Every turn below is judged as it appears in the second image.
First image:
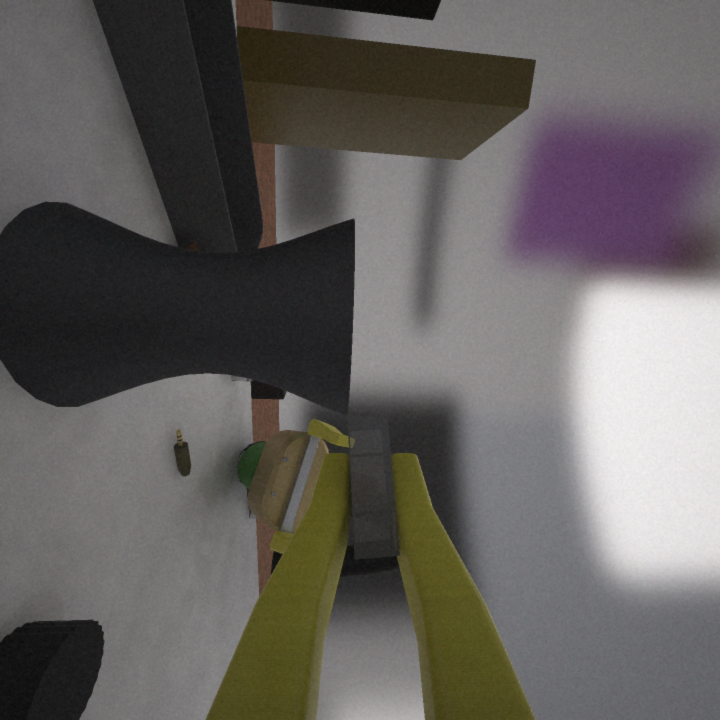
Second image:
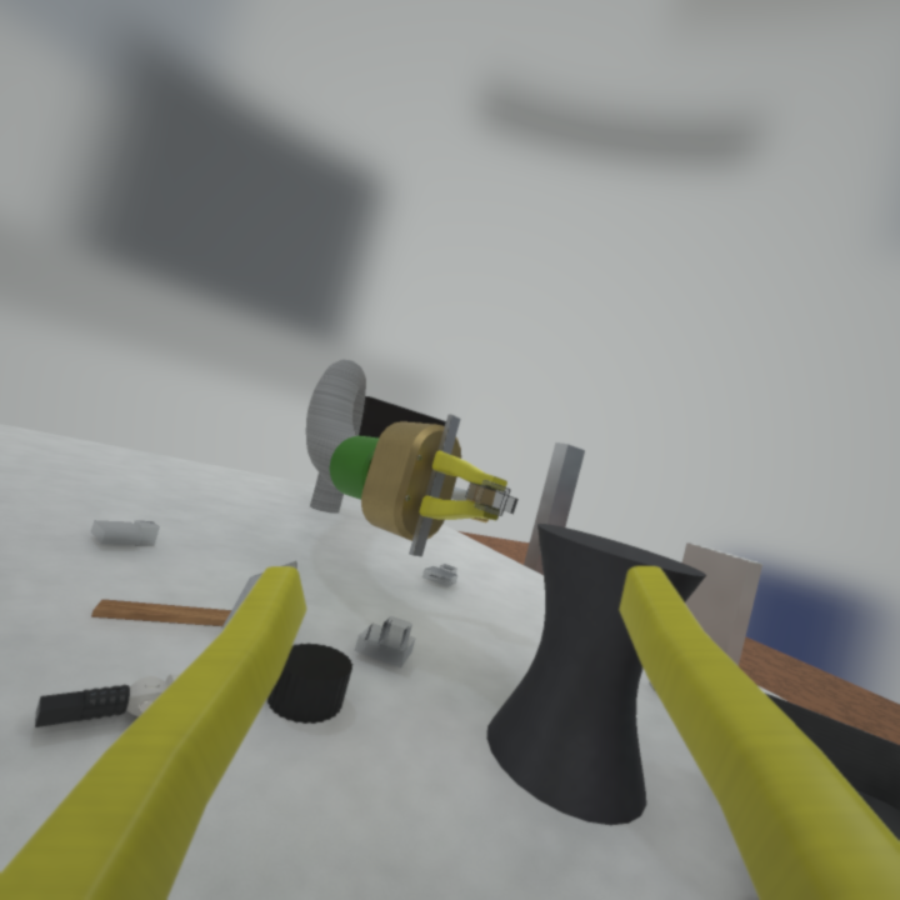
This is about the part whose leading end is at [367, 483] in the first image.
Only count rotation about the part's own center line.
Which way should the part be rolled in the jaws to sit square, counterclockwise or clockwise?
counterclockwise
